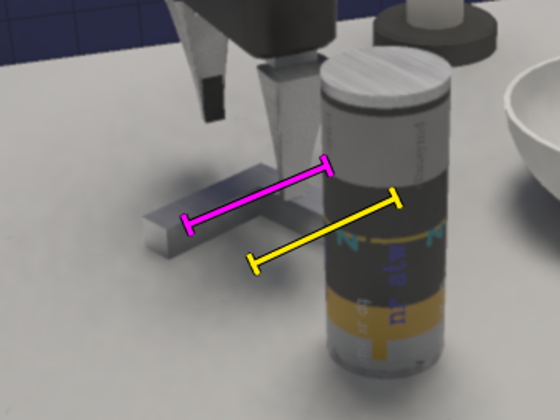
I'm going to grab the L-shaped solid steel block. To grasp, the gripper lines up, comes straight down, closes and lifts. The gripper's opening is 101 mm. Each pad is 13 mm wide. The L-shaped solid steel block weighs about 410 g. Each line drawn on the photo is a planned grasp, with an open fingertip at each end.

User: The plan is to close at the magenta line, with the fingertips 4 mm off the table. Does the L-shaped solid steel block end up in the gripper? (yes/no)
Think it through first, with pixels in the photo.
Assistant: Open fingertips: (187, 224) and (327, 165)
Way in: a finger hits the L-shaped solid steel block at (189, 206).
Answer: no
